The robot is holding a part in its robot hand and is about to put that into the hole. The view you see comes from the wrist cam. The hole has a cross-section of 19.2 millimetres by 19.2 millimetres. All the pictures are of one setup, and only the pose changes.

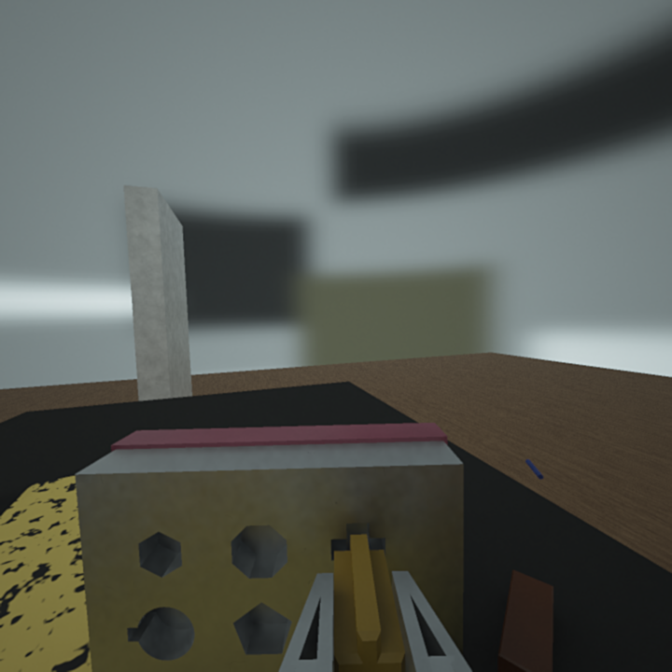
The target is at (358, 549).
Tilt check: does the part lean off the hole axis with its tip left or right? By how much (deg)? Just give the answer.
0°
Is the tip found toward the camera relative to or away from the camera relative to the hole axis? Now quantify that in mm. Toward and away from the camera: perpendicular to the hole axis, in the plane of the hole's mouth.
0 mm
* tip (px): (358, 555)
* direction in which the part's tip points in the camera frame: [0.00, -0.07, 1.00]

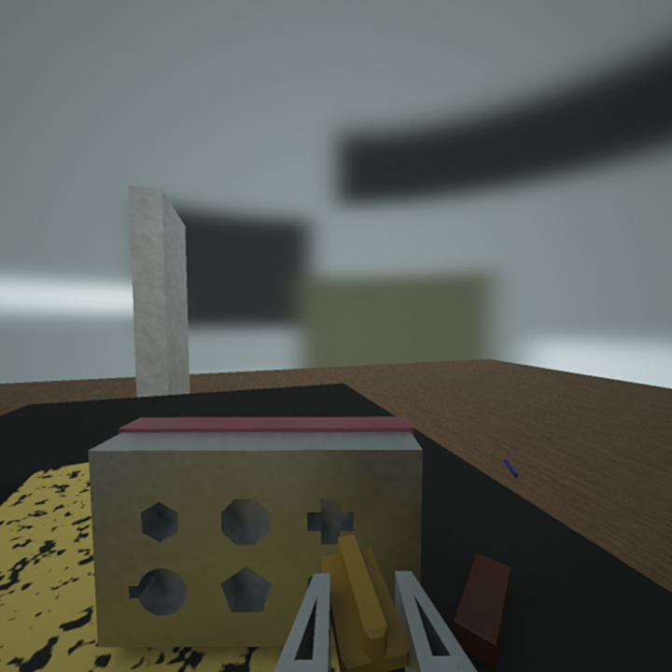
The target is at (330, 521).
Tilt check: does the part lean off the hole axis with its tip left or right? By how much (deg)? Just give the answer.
left, 11°
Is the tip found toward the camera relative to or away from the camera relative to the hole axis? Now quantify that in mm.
toward, 1 mm
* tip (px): (345, 557)
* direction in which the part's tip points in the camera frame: [-0.19, -0.05, 0.98]

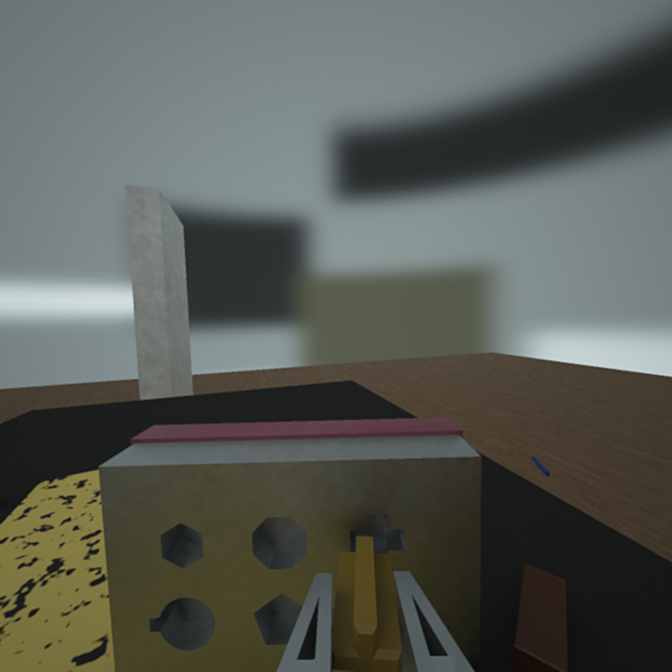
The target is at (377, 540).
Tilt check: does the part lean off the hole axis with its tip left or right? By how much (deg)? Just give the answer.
right, 5°
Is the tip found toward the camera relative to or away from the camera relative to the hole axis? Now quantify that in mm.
away, 2 mm
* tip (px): (365, 558)
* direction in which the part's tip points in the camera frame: [0.09, 0.00, 1.00]

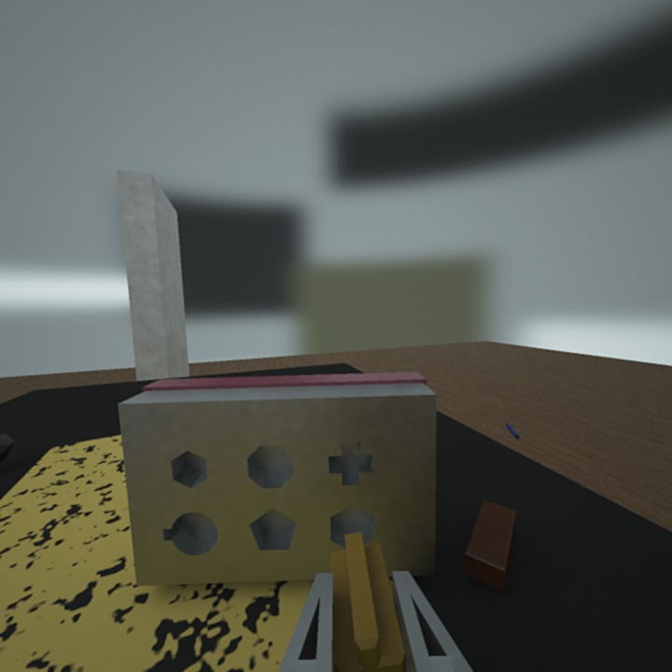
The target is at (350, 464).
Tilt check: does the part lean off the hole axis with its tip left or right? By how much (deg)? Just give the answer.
left, 1°
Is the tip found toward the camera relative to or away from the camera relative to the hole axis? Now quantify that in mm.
away, 16 mm
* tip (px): (356, 552)
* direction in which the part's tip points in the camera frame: [-0.05, -0.14, 0.99]

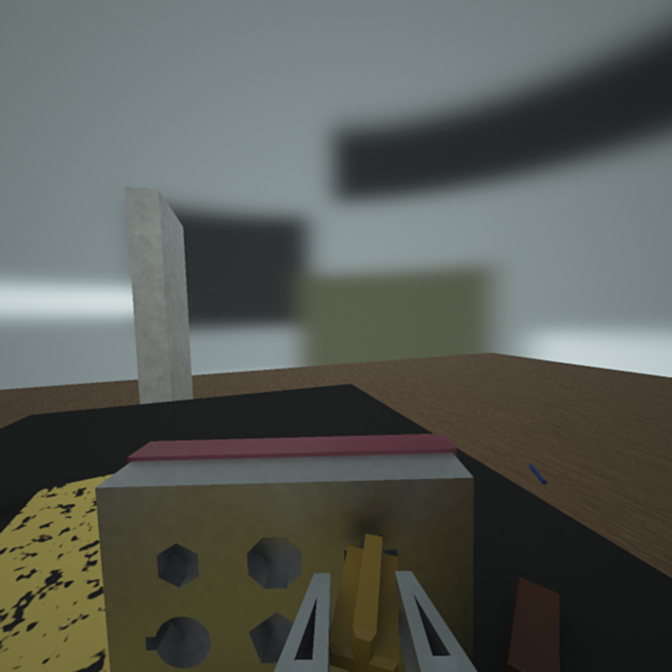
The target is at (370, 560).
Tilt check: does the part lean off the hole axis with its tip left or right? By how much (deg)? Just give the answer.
right, 11°
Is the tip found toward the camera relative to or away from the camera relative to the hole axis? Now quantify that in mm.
toward, 6 mm
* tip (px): (372, 556)
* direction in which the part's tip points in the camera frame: [0.20, -0.07, 0.98]

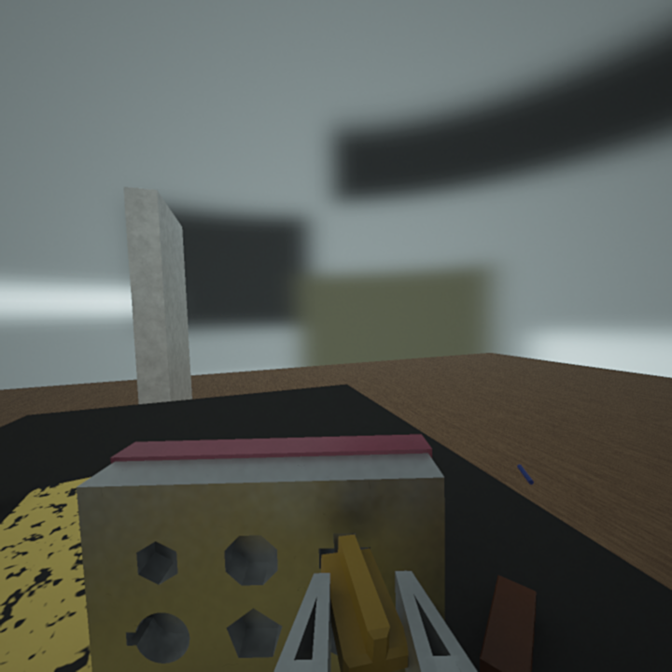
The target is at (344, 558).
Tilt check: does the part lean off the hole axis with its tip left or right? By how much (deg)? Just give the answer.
left, 12°
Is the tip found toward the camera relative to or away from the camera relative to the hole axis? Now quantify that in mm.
toward, 8 mm
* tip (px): (344, 556)
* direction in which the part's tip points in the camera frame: [-0.21, -0.06, 0.98]

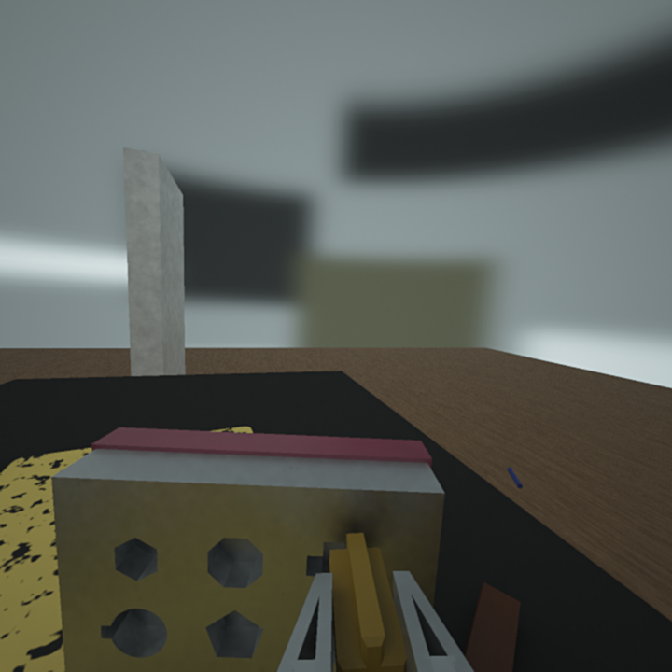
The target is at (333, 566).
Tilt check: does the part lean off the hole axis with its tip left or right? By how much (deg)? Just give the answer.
left, 4°
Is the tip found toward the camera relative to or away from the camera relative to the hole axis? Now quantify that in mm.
toward, 8 mm
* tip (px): (354, 553)
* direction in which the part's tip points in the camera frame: [-0.07, -0.12, 0.99]

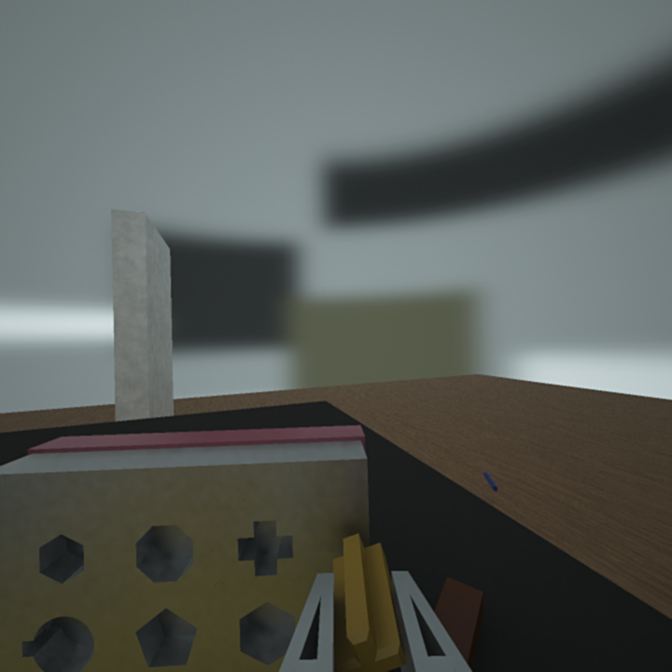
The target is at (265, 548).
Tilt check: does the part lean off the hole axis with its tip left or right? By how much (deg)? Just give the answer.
right, 2°
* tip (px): (359, 555)
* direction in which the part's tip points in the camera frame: [0.00, -0.07, 1.00]
